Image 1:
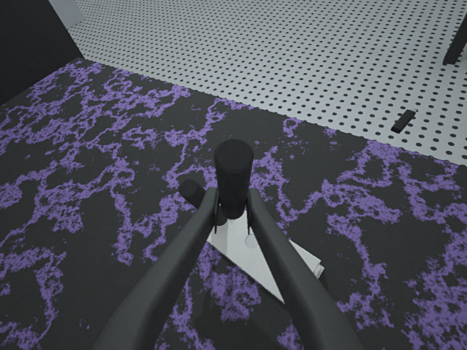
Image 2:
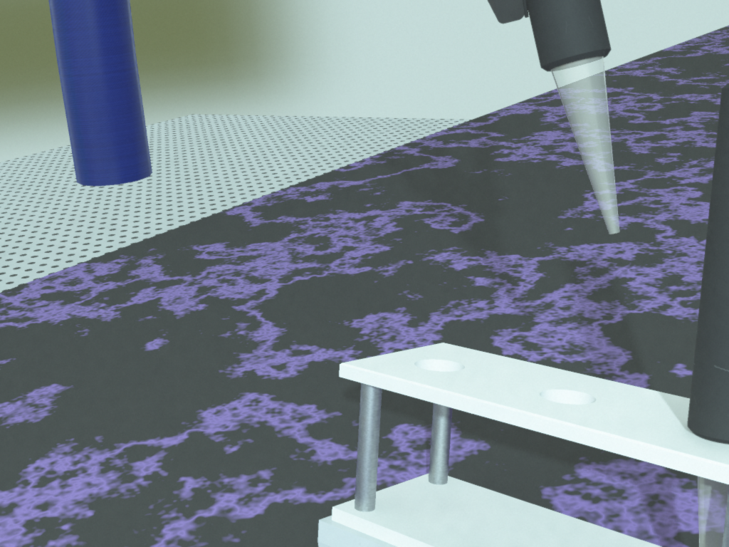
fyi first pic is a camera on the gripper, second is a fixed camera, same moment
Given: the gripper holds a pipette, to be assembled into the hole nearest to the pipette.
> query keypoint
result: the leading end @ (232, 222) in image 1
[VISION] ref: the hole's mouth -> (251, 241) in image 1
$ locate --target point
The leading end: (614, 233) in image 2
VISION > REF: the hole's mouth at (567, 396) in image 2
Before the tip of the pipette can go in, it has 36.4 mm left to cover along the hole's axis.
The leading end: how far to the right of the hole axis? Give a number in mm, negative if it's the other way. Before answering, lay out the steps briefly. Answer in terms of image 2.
Leading end at (614, 233), hole at (567, 396)
Gap along the axis ≈ 36.4 mm
Pushed straight in, it lands at (599, 404)
Its miss has a component of 32.0 px to the right
Scale that way ≈ 4.8 px/mm
Offset = 32.0 / 4.8 = 6.7 mm
Answer: +6.7

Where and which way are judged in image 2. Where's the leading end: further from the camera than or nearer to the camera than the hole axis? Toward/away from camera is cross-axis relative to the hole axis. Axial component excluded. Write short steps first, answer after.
Image 2: leading end at (614, 233), hole at (567, 396)
Image 1: leading end at (232, 222), hole at (251, 241)
Let g be the gap along the axis, d the offset away from image 2's camera, and s the offset to the right in image 2
s ≈ 6.7 mm
In image 2 it looks 34.2 mm out along the axis: 0.97 g + 0.25 d = 34.2
In image 1 it looks -1.1 mm across the axis (right is positive): -0.77 d - 0.63 s = -1.1
Solving: g = 36.3 mm, d = -4.1 mm
Answer: nearer

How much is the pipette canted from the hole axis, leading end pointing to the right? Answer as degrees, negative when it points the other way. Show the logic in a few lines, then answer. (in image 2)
Leading end at (614, 233)
30 mm back along its center line: (582, 89)
If it were straight, that would be at (627, 84)
The difference has a component of 44.5 px to the left
At about 5.05 px/mm, that's 44.5 / 5.05 = 8.8 mm
Its rear end leans asin(8.8 / 30) = 17° that way, so its leading end points to the right
Answer: +17

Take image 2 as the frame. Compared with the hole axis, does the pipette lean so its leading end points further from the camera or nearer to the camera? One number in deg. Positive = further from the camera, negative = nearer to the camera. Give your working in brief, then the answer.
If it were straight, the pipette would be seen about 85° from end-on
It's seen about 86° from end-on
Its rear end leans 86 - 85 = 1° further from the camera, so its leading end points nearer to the camera
Answer: -1
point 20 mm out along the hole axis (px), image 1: (246, 234)
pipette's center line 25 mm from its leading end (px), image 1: (232, 213)
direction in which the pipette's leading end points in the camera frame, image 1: [-0.01, 0.42, 0.91]
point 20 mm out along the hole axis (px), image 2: (575, 305)
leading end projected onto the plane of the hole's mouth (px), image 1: (244, 235)
